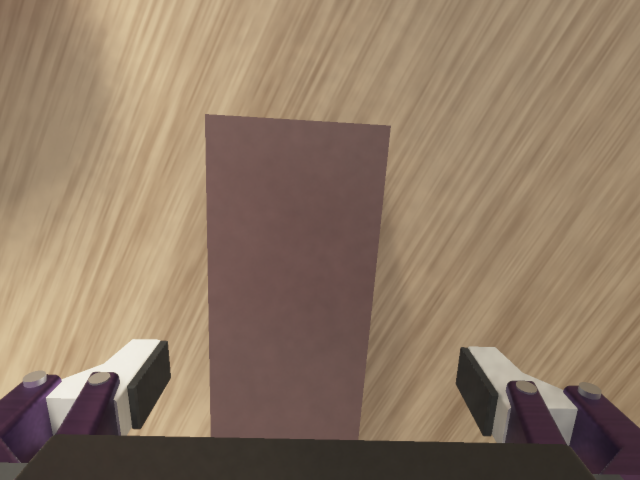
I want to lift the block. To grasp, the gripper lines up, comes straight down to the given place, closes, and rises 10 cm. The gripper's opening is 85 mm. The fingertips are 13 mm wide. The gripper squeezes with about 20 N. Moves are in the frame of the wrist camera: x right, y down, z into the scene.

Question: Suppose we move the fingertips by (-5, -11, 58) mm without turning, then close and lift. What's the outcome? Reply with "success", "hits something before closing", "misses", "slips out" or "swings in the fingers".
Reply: success

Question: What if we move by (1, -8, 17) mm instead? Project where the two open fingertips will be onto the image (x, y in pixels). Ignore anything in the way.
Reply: (190, 321) and (442, 327)
